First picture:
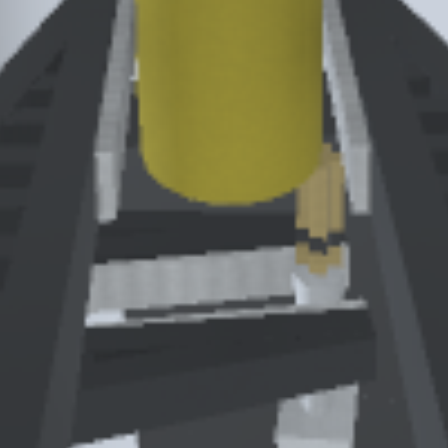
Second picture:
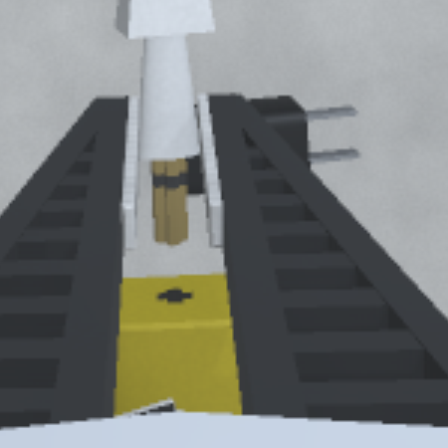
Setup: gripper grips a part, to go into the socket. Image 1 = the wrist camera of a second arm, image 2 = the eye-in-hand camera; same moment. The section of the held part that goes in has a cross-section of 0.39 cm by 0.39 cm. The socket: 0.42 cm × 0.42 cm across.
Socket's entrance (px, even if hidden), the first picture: (234, 120)
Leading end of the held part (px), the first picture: (320, 155)
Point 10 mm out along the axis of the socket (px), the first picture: (236, 218)
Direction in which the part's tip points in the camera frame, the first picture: [-0.02, -0.90, -0.43]
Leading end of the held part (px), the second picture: (171, 240)
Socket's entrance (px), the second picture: (174, 295)
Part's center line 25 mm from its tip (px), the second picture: (164, 39)
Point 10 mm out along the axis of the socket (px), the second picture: (172, 214)
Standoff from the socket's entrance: 4.1 mm
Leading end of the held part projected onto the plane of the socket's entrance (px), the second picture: (172, 272)
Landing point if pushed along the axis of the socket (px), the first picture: (321, 115)
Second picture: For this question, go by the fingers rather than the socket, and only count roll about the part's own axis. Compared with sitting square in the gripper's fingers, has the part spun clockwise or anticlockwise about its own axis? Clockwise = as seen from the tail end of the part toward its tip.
Anticlockwise
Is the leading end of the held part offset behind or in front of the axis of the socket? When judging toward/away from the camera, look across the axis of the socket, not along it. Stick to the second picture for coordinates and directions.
Behind
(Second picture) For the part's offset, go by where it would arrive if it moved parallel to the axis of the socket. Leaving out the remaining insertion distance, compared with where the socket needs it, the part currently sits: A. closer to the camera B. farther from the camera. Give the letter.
B
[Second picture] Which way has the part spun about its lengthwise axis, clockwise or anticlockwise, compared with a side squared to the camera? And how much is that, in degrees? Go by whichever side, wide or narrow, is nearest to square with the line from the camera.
Unclear from this view: somewhere between 7° clockwise and 36° anticlockwise. I'd look again from closer, or from another side.
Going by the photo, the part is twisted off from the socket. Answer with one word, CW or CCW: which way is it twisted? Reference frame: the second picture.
CCW
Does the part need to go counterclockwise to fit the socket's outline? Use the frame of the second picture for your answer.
No
